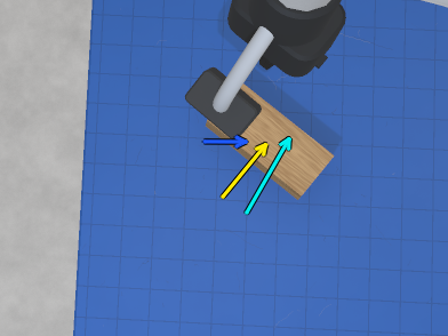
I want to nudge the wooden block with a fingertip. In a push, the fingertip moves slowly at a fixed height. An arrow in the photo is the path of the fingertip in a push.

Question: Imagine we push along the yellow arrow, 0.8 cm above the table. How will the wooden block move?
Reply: It slides along with almost no turn.
